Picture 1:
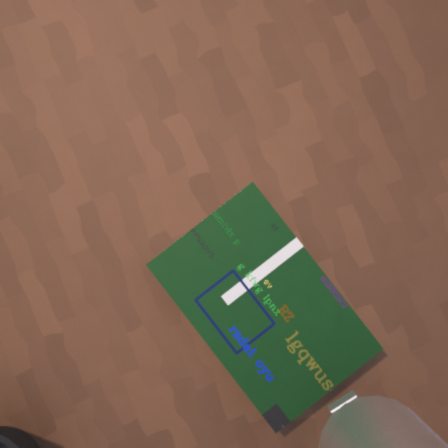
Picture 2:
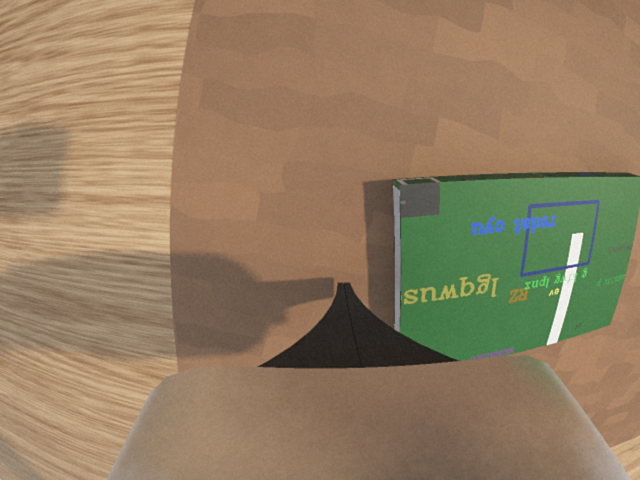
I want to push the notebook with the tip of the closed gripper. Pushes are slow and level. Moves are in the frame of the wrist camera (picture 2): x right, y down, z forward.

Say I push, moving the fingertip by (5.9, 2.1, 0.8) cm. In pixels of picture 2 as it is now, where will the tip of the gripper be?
(468, 330)

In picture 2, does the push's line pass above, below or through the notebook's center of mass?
Below it

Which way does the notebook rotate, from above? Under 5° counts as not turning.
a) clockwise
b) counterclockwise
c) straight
b

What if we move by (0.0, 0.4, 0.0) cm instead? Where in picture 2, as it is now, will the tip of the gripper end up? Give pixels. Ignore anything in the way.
(343, 302)

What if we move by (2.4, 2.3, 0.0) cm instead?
(401, 345)
